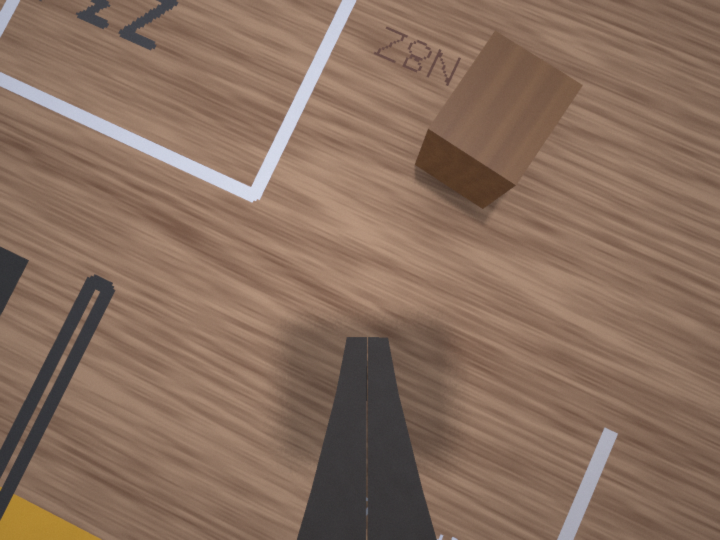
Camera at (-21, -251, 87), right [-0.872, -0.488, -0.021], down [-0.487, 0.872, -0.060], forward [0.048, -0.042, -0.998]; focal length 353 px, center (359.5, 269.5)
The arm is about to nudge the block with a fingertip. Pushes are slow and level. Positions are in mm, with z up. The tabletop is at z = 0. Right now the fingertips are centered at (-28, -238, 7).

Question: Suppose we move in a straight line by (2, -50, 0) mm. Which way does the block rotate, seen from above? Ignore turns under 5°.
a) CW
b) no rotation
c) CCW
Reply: b

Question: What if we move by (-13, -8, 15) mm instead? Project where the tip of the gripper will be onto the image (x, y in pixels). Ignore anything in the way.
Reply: (452, 369)

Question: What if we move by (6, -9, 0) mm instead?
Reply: (366, 309)
